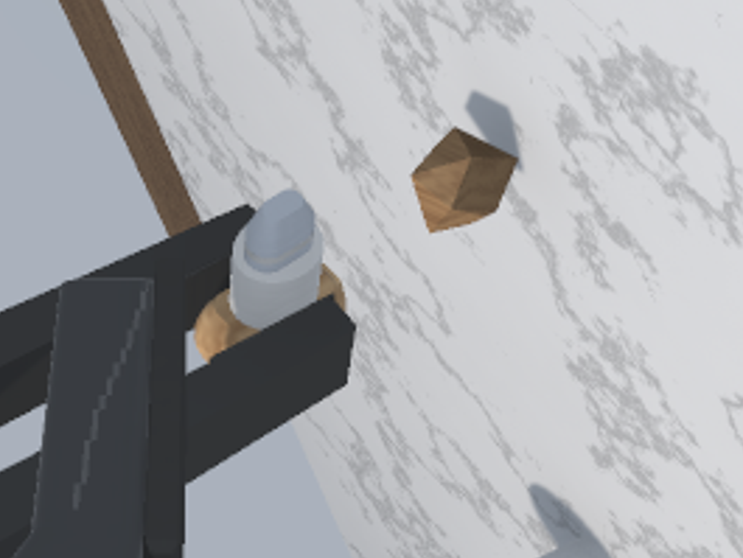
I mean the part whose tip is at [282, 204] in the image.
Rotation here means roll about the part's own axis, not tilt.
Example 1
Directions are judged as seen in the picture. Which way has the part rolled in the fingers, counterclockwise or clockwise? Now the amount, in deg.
5 deg counterclockwise
